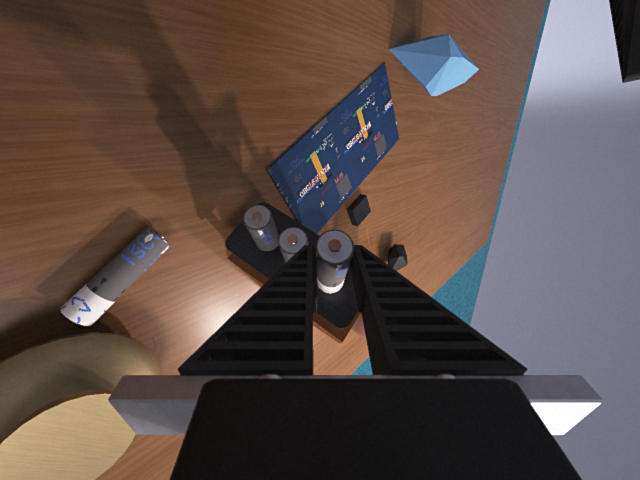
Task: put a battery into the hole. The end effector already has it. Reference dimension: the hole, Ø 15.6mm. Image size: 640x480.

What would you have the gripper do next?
It's lined up and straight, so slide it straight in.
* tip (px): (330, 280)
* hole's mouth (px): (329, 280)
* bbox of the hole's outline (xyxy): [315, 266, 344, 294]
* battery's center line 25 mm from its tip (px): (332, 266)
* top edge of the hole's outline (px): (329, 266)
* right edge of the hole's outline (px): (344, 280)
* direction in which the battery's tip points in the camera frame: [0.03, 0.39, 0.92]

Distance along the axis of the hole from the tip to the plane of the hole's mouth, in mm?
Hard to tell from nearly end-on: roughly 0 to 9 mm. A look from the side would settle it.
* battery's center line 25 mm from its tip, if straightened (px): (332, 266)
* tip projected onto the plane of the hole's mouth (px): (330, 280)
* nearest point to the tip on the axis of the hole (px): (329, 280)
